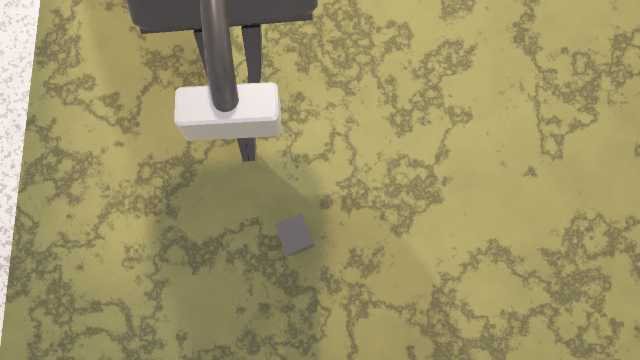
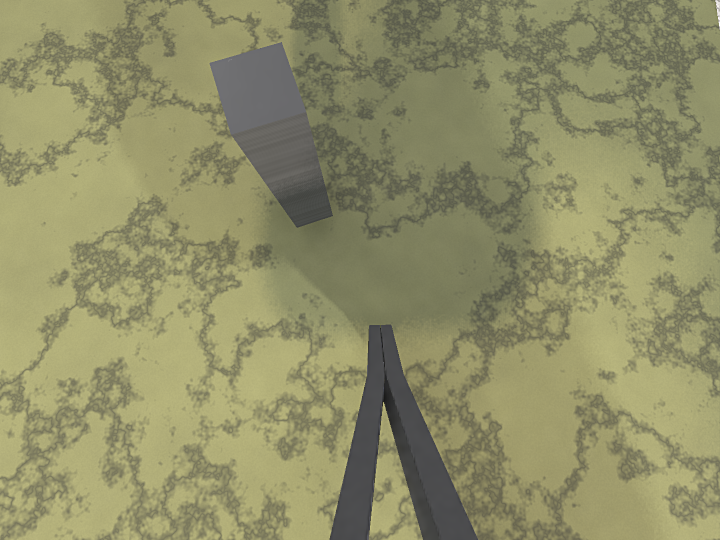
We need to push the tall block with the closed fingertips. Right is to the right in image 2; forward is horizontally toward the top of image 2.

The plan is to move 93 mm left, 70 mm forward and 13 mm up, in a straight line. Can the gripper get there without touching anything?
Yes
